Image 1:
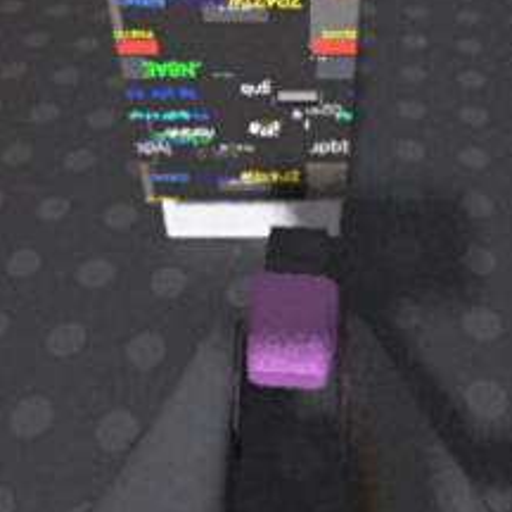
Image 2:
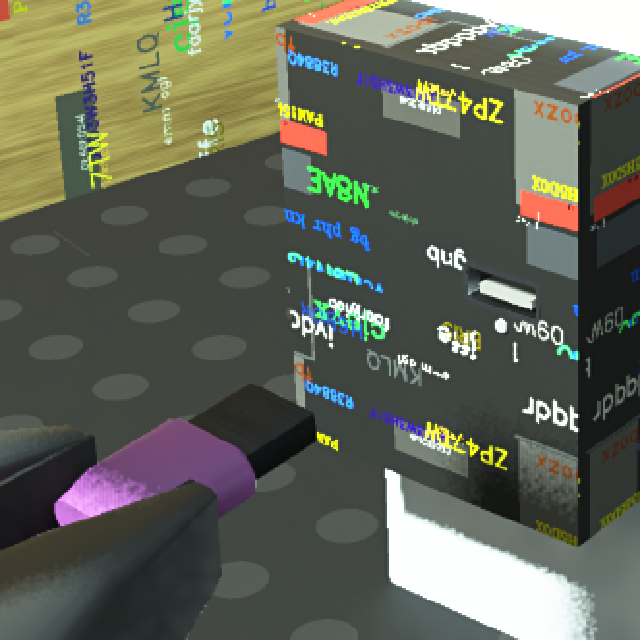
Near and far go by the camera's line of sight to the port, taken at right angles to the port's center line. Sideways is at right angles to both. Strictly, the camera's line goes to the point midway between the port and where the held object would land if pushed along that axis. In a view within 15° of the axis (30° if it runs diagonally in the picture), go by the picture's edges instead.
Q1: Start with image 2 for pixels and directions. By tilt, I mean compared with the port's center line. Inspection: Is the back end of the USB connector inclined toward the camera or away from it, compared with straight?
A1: The back end is inclined 7.3° away from the camera.

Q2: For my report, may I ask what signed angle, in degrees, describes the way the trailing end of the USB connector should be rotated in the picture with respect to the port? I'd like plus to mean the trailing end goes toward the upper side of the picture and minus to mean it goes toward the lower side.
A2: +2.4°

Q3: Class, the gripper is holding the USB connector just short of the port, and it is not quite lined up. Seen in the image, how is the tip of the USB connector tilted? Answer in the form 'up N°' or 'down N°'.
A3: up 2.4°

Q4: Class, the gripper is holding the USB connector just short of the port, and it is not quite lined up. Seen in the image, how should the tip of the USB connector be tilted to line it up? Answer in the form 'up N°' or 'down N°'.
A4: down 2.4°
